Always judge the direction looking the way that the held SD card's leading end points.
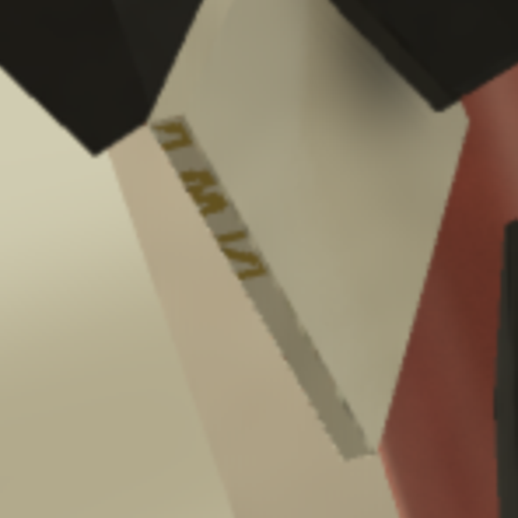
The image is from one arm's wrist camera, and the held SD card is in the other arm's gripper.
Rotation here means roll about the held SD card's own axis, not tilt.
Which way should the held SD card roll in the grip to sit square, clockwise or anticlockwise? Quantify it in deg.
18° clockwise
